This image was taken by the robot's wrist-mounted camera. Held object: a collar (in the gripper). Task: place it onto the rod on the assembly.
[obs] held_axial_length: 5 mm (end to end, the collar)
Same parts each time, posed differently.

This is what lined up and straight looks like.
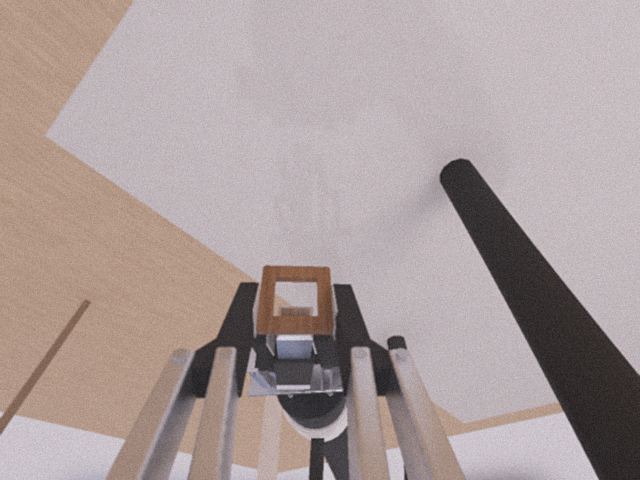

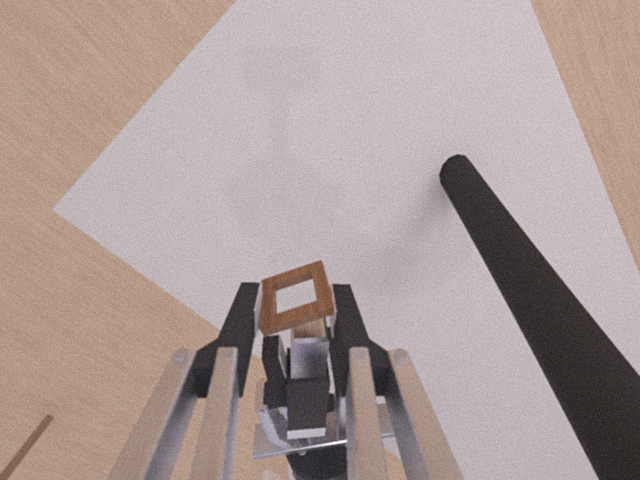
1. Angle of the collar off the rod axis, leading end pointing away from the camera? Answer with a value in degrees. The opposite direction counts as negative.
+1
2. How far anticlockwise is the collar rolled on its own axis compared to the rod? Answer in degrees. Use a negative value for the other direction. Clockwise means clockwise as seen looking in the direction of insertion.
+2
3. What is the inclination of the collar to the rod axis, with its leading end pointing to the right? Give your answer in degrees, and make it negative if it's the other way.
+20
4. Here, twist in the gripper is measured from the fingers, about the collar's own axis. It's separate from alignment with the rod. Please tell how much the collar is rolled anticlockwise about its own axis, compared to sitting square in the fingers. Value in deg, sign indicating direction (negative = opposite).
+6
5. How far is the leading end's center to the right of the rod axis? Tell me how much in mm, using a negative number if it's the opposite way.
-6.6
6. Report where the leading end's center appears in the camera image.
(296, 298)
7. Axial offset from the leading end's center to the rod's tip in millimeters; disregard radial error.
20.9 mm

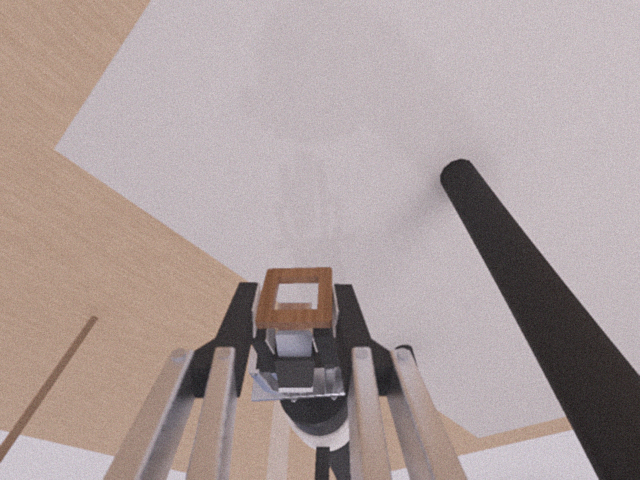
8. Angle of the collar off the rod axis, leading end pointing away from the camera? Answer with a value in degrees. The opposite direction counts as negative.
-11
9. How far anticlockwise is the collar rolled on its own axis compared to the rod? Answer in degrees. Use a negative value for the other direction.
-3
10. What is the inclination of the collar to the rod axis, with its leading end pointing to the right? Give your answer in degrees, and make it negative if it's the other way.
+6
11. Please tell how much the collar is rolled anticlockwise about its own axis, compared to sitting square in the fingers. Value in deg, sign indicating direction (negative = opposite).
-4
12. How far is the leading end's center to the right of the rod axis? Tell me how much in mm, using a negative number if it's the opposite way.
+1.7
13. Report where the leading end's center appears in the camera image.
(297, 299)
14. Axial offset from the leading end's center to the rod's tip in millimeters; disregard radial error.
21.9 mm

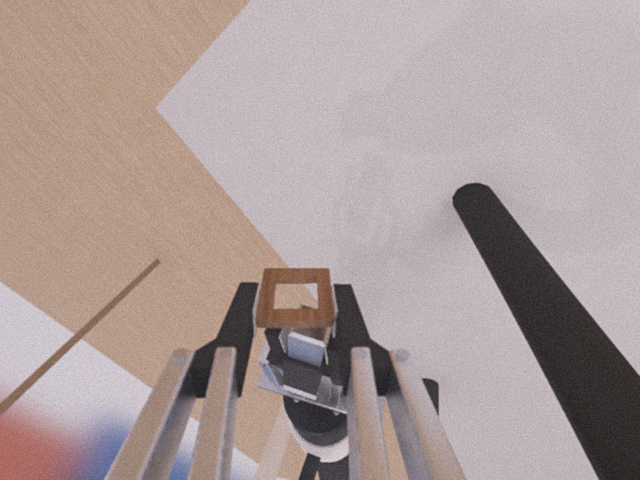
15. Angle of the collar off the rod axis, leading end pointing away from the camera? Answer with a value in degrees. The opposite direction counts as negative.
-13
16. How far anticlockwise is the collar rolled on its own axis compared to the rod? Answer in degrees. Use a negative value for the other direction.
+18
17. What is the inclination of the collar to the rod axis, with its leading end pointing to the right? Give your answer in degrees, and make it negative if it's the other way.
+3
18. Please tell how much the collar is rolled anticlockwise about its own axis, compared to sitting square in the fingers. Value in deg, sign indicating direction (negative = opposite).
0
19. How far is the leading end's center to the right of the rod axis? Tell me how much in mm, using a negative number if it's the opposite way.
-9.4
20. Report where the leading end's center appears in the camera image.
(296, 298)
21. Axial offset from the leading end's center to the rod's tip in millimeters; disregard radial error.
17.0 mm
